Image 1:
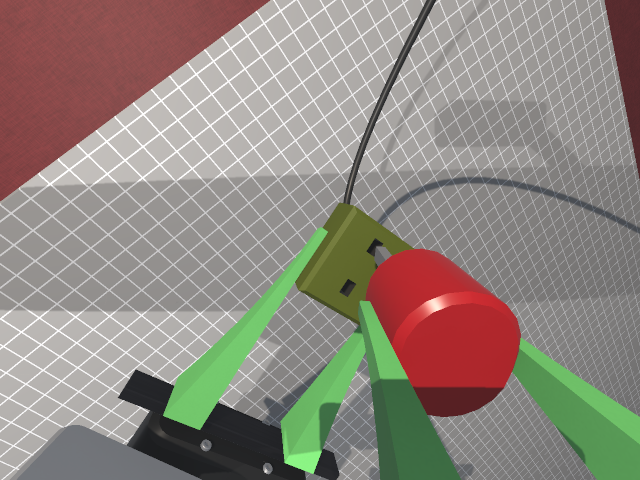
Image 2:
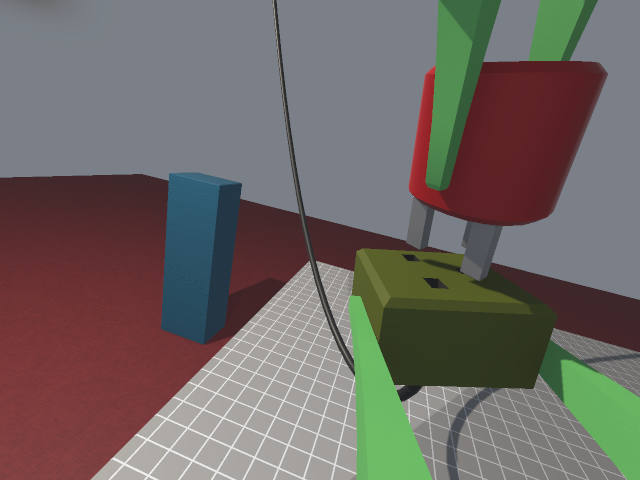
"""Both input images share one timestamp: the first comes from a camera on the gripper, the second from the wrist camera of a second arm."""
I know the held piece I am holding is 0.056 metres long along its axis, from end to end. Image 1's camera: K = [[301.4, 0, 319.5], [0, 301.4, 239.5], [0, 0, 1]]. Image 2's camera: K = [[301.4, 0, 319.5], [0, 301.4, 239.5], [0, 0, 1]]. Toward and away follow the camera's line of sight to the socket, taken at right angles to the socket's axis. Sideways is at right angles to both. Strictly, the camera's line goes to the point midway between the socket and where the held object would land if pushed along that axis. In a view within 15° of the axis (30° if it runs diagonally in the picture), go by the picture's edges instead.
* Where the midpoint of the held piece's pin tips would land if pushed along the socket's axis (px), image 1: [391, 273]
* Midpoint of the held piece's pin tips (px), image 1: [397, 277]
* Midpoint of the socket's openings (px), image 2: [449, 270]
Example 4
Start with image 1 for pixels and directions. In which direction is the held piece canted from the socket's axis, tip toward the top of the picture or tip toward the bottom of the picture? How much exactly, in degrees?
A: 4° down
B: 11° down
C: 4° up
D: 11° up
D
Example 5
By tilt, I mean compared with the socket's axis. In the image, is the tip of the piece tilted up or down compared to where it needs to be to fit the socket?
up
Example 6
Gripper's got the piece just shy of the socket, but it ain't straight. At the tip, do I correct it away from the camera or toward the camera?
Toward
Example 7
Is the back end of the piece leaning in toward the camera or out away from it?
toward
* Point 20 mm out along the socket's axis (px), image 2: [461, 211]
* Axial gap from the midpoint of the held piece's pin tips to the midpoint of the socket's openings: 5.2 mm
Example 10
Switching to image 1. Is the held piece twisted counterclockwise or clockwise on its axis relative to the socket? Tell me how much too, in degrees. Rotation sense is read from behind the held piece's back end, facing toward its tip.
31° counterclockwise
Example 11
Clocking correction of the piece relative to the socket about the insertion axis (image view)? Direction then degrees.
CW 31 deg
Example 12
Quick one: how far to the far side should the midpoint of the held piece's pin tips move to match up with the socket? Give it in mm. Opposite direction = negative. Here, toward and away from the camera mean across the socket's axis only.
-5.0
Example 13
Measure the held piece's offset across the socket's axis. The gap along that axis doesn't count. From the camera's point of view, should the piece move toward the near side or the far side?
Toward the near side.
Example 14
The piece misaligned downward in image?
No
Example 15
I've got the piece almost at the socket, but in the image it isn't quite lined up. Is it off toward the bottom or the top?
top
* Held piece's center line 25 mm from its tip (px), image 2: [477, 181]
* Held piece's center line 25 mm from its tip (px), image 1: [416, 305]
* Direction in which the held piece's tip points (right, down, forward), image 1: [-0.05, -0.30, 0.95]
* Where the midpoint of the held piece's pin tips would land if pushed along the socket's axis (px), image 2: [456, 265]
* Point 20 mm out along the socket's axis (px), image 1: [397, 293]
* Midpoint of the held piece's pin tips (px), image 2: [459, 251]
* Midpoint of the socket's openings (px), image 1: [377, 278]
